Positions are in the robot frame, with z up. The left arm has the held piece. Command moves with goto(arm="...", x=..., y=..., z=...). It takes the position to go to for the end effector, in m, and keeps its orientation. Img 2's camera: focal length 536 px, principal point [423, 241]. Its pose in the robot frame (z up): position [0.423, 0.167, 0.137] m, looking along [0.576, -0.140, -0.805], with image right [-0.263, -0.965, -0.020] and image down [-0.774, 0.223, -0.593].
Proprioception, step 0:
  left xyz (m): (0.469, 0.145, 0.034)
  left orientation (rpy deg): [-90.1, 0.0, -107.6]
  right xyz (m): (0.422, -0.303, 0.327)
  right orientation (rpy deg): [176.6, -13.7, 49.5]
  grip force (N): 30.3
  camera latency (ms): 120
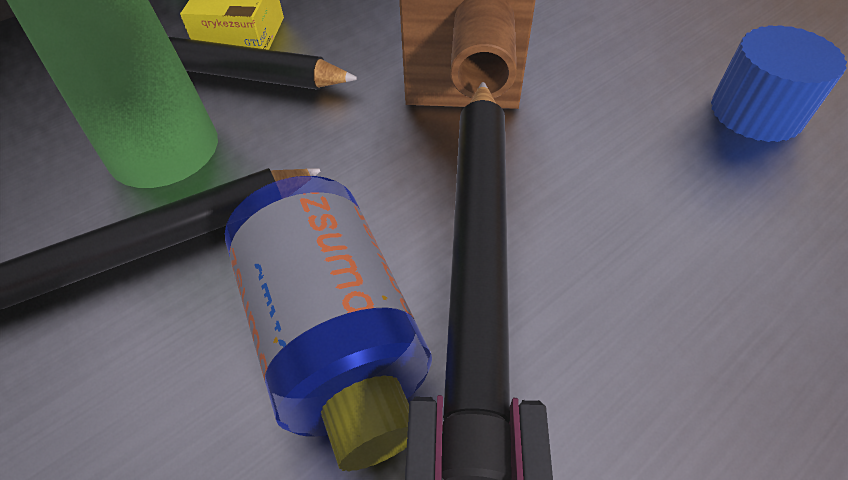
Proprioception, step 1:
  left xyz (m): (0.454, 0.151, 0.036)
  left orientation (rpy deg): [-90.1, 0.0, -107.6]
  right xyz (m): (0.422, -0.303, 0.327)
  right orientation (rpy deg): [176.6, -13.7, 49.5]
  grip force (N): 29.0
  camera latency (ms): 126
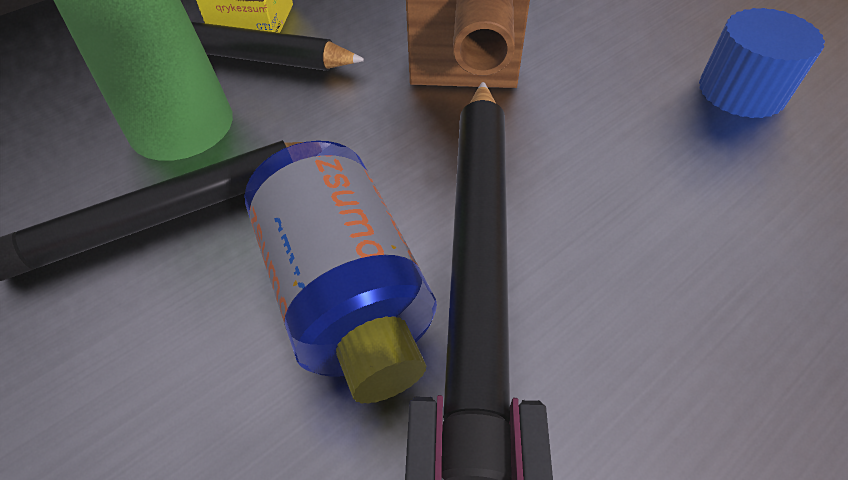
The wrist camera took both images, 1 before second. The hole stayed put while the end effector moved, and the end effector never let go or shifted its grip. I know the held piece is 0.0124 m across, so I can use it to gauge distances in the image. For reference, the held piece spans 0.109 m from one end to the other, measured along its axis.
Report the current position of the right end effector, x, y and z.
(0.422, -0.303, 0.327)
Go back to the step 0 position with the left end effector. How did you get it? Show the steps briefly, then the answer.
Now at (0.454, 0.151, 0.036)
Move by (0.015, -0.006, -0.002)
x: 0.454 + 0.015 = 0.469
y: 0.151 - 0.006 = 0.145
z: 0.036 - 0.002 = 0.034
Answer: goto(arm="left", x=0.469, y=0.145, z=0.034)
